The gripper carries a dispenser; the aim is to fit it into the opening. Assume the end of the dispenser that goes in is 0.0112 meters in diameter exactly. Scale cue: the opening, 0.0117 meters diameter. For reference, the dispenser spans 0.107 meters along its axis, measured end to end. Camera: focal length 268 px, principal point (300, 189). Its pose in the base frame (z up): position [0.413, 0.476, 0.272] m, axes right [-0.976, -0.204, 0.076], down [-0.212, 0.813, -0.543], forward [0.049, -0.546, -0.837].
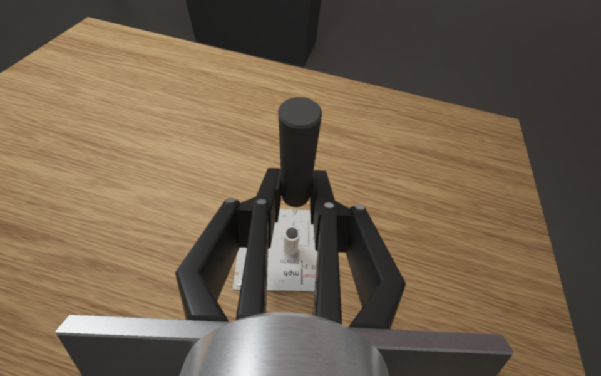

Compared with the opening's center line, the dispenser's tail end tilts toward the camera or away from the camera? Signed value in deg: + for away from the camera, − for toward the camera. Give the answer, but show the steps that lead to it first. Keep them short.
If it were straight, the dispenser would be seen about 28° from end-on
It's seen about 25° from end-on
Its tail end leans 28 - 25 = 3° toward the camera, so its leading end points away from the camera
Answer: -3
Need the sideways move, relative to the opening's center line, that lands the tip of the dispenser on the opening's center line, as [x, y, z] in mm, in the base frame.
[0.5, -3.2, 0.0]
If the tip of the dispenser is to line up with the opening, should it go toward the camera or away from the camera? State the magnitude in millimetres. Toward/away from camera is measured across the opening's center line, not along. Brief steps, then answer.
Leading end at (294, 213), opening at (292, 233)
Gap along the axis ≈ 44.5 mm
Pushed straight in, it lands at (291, 236)
Its miss has a component of 3.3 px toward the camera
Scale that way ≈ 1.01 px/mm
Offset = 3.3 / 1.01 = 3.3 mm
Answer: away, 3.3 mm
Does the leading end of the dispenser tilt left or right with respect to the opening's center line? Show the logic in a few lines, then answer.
Leading end at (294, 213)
50 mm back along its center line: (296, 179)
If it were straight, that would be at (299, 176)
The difference has a component of 2.4 px left
At about 1.6 px/mm, that's 2.4 / 1.6 = 1.5 mm
Its tail end leans asin(1.5 / 50) = 2° that way, so its leading end points right
Answer: right
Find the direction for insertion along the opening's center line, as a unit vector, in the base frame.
[0.00, 0.00, -1.00]
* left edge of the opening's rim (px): (285, 232)
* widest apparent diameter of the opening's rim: 13 px
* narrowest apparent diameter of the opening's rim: 12 px
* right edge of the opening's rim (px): (298, 233)
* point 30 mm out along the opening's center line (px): (293, 218)
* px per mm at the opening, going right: 1.1
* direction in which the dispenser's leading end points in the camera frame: [-0.04, 0.50, 0.86]
